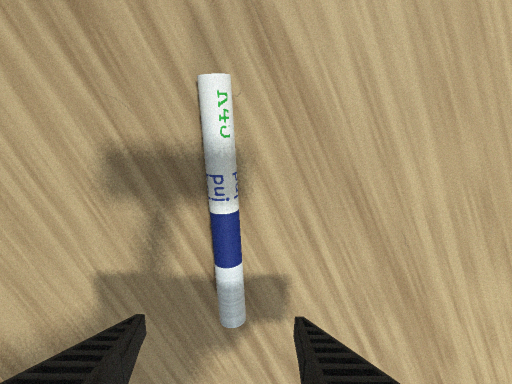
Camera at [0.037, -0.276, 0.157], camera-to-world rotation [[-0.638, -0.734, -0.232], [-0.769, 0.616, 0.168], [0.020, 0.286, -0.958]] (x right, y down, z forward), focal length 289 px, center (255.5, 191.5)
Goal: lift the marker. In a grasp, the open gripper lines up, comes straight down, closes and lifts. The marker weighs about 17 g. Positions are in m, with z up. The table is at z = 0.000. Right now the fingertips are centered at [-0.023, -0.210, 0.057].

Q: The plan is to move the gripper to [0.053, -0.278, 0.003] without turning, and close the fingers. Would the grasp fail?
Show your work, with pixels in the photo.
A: Open fingertips: [168, 74] and [294, 79]
Their height above the table: 0.003 m
Way in: clear.
The fingers overlap it by 0.013 m from their tips.
Width at the pads: 0.015 m
Once gripped, the pads press on it head-on.
Weight: about 17 g
Center of mass: [224, 212], 0.069 m horizontally from the middle of where it's gripped
The pads can hold that.
Answer: No
